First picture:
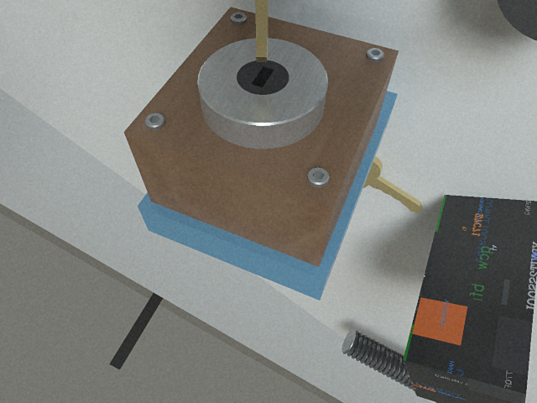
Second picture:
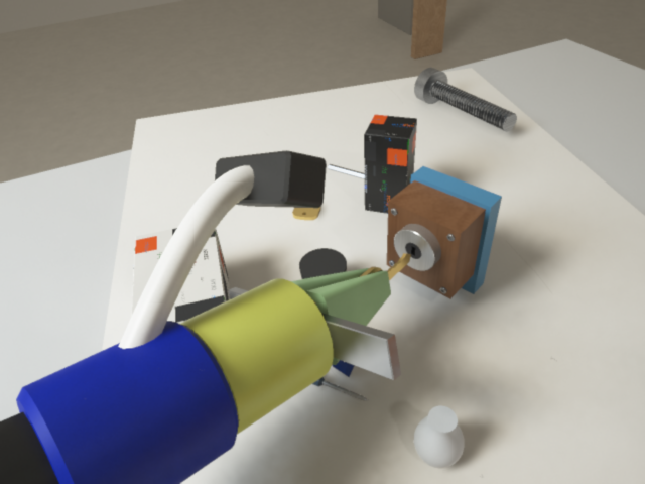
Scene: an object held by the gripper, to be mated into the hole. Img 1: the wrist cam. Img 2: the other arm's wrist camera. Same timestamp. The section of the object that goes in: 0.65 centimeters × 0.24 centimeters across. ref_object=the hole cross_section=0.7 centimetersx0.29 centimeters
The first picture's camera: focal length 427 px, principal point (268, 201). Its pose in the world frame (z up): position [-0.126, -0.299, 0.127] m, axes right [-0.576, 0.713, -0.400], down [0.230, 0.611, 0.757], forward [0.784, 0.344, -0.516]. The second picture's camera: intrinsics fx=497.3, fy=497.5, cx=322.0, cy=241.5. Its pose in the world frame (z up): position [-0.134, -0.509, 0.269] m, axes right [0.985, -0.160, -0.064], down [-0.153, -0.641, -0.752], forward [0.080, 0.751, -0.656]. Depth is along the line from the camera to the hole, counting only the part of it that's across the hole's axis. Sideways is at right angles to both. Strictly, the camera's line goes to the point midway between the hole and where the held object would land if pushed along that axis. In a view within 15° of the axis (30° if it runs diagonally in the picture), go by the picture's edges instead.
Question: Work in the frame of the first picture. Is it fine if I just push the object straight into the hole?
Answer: Not yet. Twist the object 22 degrees clockwise, as seen from its tail end. Then guide it straight in.
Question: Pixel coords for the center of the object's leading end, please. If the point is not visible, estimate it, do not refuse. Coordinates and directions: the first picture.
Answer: (262, 59)
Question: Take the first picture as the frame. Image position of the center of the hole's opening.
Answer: (262, 76)
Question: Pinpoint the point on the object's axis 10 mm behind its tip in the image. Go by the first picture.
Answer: (261, 19)
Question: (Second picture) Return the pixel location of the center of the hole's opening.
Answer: (413, 250)
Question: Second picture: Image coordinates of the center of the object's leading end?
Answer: (409, 255)
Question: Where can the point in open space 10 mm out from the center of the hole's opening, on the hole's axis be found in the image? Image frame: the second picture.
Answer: (404, 259)
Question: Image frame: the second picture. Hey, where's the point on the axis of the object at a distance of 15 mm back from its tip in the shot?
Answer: (395, 268)
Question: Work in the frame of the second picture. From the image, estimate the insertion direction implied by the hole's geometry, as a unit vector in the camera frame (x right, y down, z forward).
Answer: [0.67, -0.52, 0.53]
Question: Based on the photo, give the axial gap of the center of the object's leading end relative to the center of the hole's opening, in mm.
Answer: 4.9 mm
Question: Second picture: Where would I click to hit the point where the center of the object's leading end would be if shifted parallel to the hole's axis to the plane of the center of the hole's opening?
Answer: (413, 251)
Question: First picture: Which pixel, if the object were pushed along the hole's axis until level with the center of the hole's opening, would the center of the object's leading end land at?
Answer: (262, 76)
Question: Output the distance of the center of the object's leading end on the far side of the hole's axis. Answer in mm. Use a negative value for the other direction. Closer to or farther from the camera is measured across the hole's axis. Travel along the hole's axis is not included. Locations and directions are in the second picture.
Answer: -0.1
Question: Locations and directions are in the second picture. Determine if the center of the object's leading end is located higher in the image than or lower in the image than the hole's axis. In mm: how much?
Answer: lower, 0.1 mm
